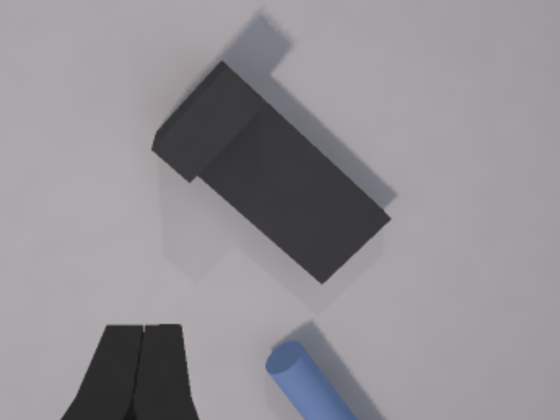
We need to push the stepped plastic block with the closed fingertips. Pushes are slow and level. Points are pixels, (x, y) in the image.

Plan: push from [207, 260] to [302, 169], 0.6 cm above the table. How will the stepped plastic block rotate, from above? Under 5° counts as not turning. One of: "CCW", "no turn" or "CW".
CCW
